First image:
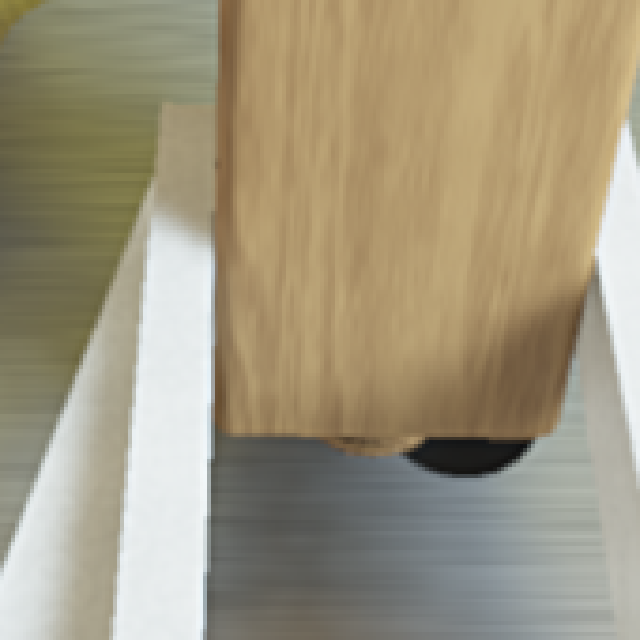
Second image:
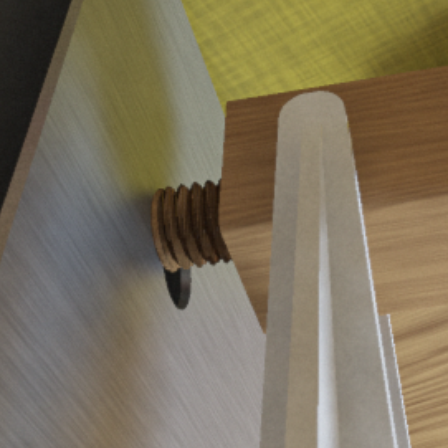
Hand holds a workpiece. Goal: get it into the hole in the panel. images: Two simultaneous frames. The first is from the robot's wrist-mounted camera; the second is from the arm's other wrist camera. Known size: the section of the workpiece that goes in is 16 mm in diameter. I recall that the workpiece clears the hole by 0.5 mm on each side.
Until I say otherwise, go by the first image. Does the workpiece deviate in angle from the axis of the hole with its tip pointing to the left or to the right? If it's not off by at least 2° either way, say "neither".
neither
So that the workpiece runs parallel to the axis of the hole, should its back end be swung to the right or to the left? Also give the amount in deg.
0°
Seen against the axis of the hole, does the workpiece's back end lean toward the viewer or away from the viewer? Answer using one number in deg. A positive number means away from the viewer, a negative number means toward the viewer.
1
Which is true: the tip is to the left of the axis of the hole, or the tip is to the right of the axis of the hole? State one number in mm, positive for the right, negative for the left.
-9.3
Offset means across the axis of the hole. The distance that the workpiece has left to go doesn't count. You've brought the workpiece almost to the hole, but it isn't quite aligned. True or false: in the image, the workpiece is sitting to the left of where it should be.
True
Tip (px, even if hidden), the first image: (368, 395)
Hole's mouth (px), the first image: (458, 406)
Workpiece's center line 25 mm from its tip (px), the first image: (386, 234)
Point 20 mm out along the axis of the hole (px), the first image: (479, 284)
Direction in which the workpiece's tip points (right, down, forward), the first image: [-0.05, 0.72, 0.69]
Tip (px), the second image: (163, 230)
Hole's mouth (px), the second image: (177, 265)
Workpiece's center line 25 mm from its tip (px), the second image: (295, 208)
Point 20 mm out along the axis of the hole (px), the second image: (279, 251)
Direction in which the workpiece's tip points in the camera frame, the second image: [-0.98, 0.16, 0.12]
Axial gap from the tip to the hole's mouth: 0.3 mm
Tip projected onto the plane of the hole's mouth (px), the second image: (162, 230)
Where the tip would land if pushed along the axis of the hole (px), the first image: (368, 397)
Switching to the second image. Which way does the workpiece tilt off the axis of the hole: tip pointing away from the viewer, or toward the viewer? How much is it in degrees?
1° toward
